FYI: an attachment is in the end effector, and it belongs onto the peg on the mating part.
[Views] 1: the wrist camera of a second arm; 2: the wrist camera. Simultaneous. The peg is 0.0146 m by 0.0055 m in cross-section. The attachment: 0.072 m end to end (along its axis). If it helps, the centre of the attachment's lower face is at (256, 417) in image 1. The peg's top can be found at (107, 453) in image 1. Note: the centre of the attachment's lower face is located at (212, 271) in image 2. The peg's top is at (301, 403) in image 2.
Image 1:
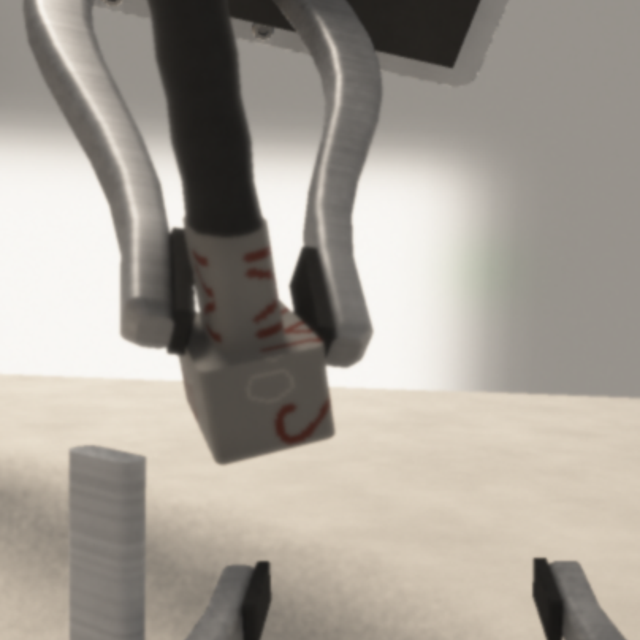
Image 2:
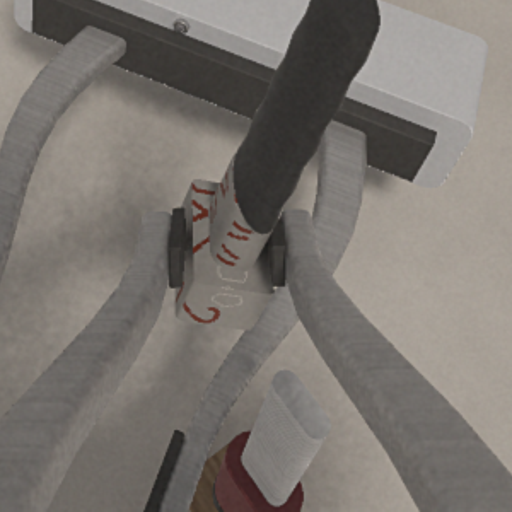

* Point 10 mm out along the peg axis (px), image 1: (107, 388)
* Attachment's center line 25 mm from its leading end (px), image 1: (226, 237)
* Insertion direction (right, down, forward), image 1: [-0.04, 0.99, 0.12]
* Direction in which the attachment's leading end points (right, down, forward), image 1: [0.11, 0.93, 0.35]
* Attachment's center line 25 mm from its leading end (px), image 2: (252, 192)
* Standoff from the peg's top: 9.2 mm
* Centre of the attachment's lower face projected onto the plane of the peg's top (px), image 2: (208, 290)
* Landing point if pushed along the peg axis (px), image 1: (255, 483)
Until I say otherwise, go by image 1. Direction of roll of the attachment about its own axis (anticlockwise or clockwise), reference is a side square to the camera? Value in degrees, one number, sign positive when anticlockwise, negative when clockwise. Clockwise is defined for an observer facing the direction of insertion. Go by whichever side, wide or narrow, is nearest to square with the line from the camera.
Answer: 9.1
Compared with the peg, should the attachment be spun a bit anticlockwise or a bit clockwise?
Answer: anticlockwise
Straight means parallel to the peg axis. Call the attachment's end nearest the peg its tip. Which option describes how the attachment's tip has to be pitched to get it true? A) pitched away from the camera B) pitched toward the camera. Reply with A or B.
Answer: B
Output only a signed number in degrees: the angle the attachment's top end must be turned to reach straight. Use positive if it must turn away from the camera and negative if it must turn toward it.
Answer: 12.2
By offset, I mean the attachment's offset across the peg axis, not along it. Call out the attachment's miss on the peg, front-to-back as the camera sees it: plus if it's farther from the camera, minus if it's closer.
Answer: -19.4 mm
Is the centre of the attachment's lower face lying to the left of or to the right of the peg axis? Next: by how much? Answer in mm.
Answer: 20.9 mm right
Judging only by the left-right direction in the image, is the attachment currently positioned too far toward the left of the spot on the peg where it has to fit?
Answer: No
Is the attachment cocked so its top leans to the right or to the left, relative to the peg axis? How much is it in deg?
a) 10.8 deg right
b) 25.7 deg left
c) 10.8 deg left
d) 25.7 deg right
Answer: c
